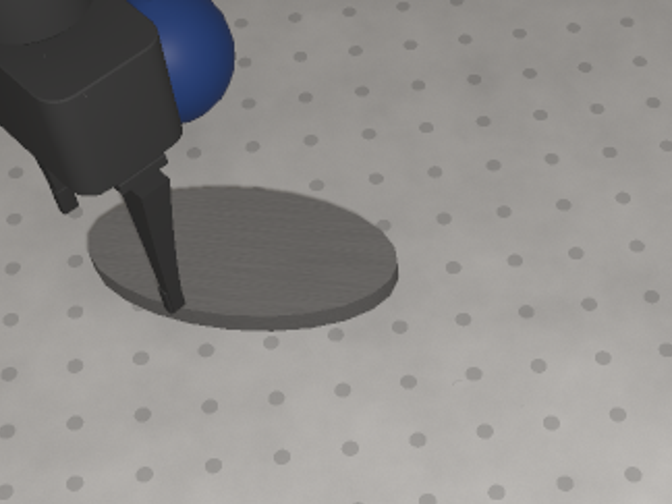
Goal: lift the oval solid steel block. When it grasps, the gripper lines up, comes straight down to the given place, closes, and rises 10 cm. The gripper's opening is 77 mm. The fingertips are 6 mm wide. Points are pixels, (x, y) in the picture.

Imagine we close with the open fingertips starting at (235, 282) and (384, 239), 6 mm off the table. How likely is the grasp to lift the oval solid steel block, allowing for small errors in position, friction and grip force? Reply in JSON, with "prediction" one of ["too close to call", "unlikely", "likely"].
{"prediction": "unlikely"}
